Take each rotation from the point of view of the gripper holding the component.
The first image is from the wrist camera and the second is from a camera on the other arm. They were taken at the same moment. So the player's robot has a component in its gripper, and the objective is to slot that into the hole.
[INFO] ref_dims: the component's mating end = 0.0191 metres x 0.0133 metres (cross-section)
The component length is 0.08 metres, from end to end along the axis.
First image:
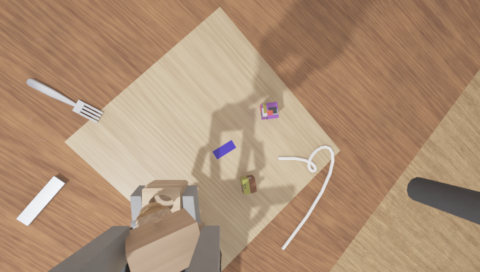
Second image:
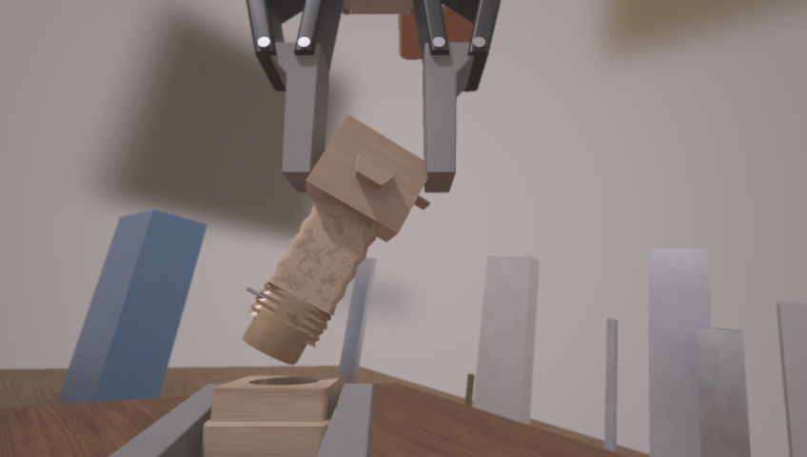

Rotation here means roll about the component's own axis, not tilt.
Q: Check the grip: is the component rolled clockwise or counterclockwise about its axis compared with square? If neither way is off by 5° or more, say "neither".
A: counterclockwise
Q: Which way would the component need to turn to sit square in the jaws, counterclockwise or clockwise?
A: clockwise
